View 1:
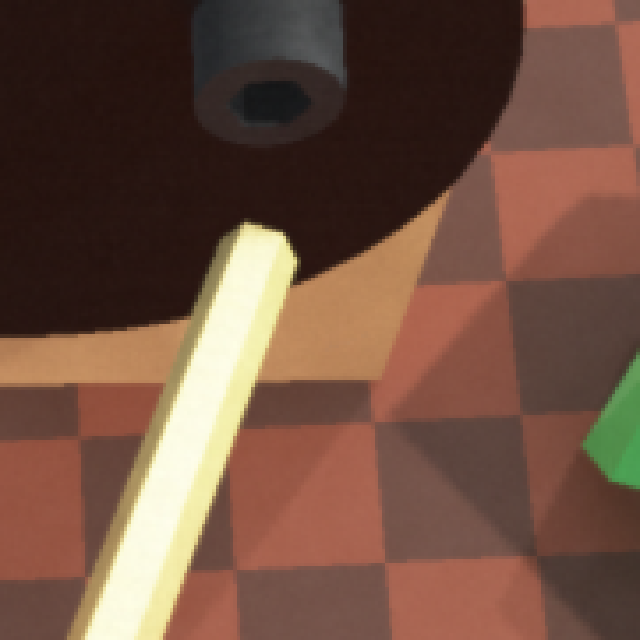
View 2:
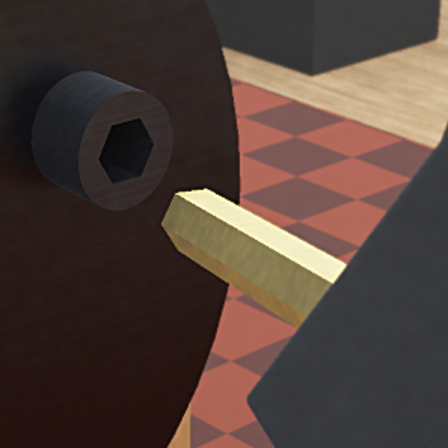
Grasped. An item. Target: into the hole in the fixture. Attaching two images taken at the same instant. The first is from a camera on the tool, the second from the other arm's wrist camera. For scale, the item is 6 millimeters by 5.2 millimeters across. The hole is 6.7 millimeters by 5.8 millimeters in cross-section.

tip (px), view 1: (260, 246)
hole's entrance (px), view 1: (269, 104)
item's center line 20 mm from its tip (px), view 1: (179, 462)
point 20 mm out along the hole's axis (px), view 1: (277, 346)
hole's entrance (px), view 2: (126, 151)
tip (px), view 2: (191, 219)
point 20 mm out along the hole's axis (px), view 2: (271, 216)
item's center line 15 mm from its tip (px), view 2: (255, 257)
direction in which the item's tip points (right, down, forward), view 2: [-0.38, -0.38, 0.84]
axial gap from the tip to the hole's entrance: 10.2 mm
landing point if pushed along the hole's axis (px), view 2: (121, 186)
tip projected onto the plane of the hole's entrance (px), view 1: (256, 128)
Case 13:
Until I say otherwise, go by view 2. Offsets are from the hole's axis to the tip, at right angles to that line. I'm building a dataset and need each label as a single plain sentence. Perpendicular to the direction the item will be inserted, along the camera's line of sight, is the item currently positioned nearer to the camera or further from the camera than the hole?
It is positioned further from the camera.
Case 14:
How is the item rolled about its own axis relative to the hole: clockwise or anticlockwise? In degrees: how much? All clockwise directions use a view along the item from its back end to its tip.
2° clockwise
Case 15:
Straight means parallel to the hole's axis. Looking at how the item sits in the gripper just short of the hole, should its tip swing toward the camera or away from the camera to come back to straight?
Its tip should swing 21° toward the camera.
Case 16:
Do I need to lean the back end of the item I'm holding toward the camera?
No.
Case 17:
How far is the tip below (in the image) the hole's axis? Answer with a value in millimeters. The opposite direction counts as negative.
3.1
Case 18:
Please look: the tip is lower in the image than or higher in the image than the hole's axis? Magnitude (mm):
3.1 mm lower
